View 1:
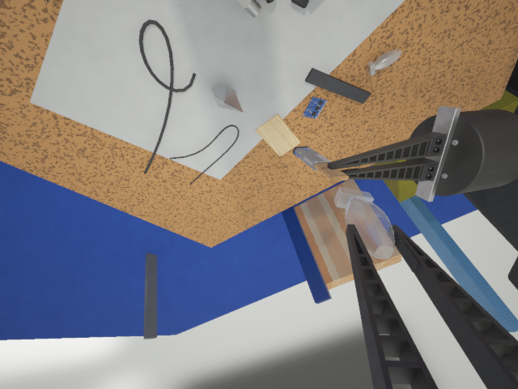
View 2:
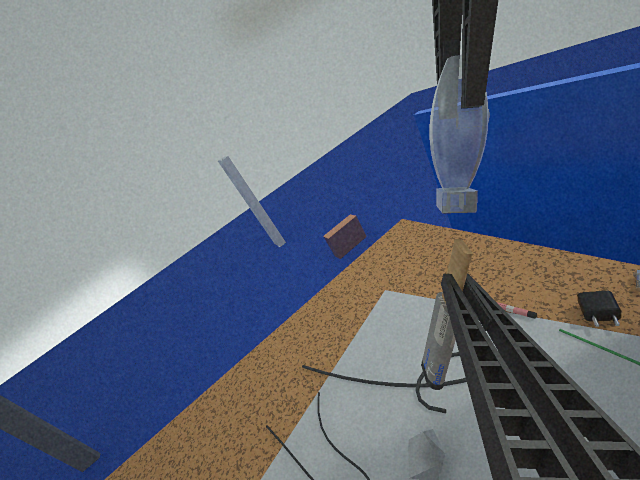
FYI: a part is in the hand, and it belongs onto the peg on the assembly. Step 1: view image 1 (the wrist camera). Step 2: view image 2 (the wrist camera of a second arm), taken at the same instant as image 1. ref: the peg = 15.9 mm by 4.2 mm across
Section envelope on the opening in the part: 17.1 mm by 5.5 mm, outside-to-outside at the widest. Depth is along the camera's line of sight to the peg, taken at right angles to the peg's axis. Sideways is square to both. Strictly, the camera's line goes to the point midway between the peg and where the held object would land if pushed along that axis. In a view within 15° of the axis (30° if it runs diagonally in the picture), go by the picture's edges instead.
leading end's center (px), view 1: (351, 196)
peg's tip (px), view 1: (340, 178)
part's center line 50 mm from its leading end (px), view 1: (375, 238)
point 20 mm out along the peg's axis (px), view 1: (353, 187)
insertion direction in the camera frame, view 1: [-0.20, -0.42, 0.89]
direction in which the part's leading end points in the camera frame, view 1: [0.04, -0.50, 0.87]
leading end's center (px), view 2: (454, 208)
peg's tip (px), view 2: (463, 246)
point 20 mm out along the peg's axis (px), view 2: (472, 207)
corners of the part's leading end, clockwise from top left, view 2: (436, 206), (465, 204), (477, 212), (442, 213)
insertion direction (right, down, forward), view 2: [0.00, 0.89, 0.45]
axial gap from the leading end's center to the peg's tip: 19.4 mm
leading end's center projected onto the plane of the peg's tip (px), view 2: (446, 246)
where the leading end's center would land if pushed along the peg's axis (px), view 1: (339, 187)
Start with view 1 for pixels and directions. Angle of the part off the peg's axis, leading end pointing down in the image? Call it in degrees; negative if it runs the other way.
-12
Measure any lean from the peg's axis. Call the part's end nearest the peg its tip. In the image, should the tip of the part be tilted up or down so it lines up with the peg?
down
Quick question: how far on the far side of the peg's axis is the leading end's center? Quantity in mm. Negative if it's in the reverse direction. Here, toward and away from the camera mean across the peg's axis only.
+5.1
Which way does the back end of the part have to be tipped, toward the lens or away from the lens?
Away from the lens
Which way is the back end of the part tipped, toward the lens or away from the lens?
Toward the lens
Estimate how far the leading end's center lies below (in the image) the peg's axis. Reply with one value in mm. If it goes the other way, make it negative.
+6.3
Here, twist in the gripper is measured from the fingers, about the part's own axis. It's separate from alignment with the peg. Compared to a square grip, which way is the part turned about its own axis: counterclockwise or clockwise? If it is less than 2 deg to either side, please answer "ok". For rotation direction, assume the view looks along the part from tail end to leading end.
clockwise
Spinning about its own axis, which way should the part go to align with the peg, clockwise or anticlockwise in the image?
It should go anticlockwise.
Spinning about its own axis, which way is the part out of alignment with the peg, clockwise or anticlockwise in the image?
It's out clockwise.
